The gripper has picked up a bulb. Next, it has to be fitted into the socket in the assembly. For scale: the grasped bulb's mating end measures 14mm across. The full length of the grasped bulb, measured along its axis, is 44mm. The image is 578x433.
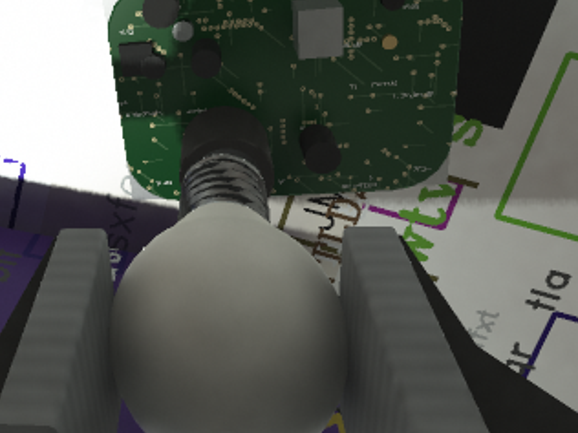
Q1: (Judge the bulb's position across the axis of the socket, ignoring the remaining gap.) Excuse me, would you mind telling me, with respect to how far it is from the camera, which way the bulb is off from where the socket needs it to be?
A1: Too near the camera
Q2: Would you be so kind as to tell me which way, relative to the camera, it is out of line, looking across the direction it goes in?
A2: Toward the camera
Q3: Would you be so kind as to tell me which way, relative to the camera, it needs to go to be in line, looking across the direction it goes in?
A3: Away from the camera
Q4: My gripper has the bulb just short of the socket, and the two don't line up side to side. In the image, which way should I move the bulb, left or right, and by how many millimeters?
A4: Right, 0.7 mm
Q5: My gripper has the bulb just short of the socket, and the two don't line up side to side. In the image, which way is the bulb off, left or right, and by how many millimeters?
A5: Left, 0.7 mm
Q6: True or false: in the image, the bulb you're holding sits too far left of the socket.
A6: True
